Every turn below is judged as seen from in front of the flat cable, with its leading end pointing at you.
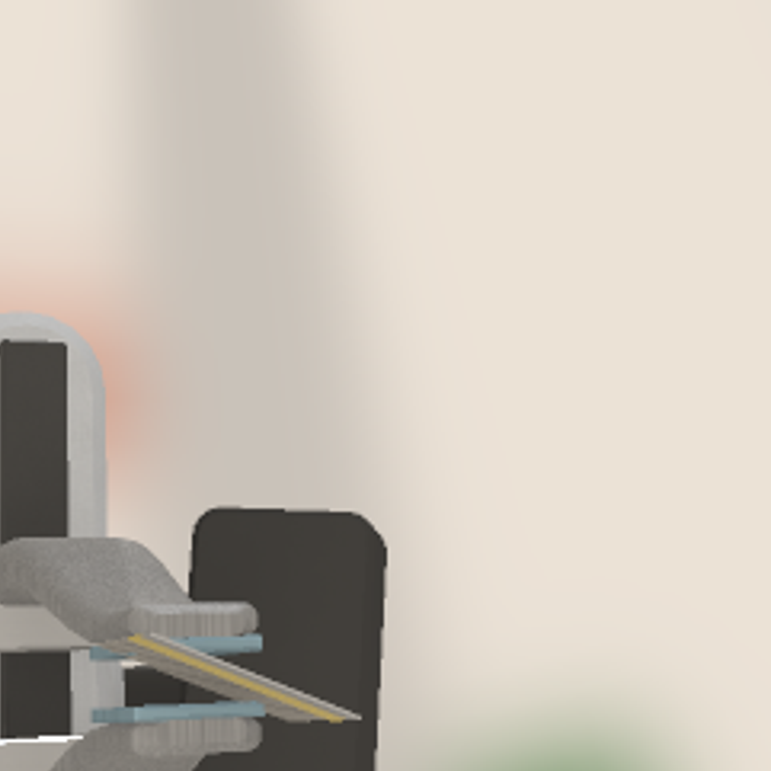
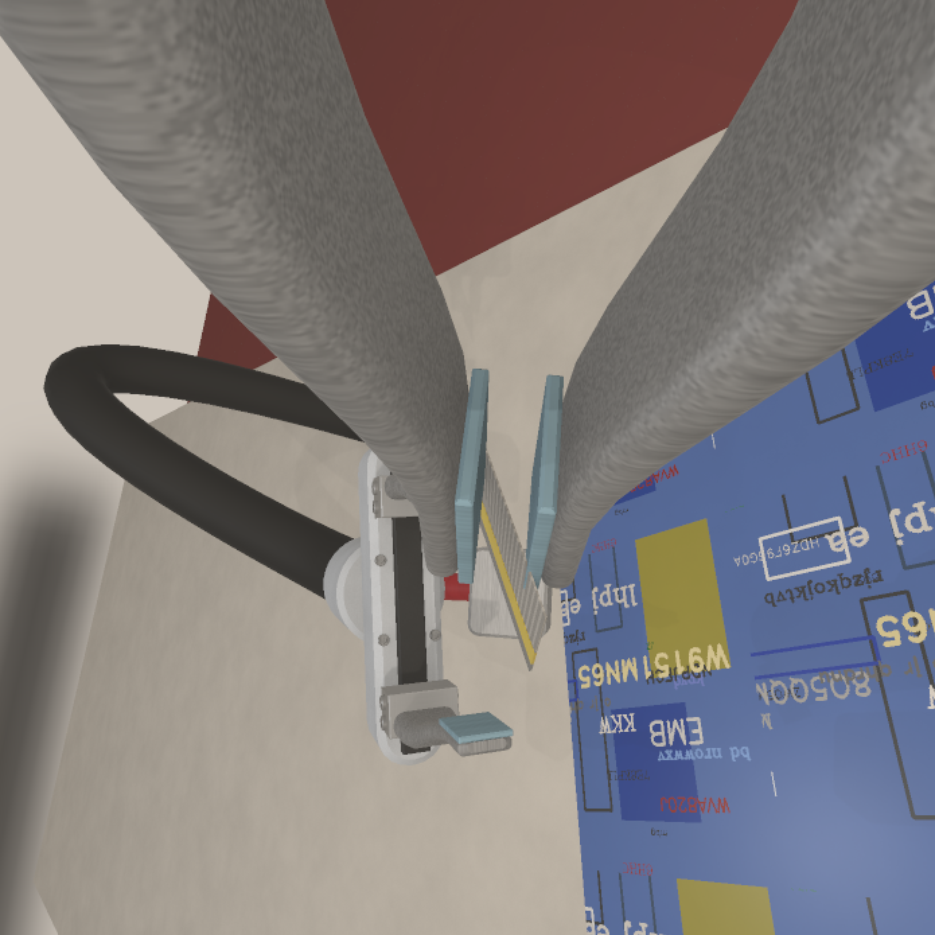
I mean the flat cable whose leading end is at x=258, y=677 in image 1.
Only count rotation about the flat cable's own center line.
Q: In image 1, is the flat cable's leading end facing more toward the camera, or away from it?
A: toward

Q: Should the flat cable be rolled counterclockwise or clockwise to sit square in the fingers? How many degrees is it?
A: counterclockwise, 23°

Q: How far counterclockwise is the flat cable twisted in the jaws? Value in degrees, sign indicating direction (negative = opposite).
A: -23
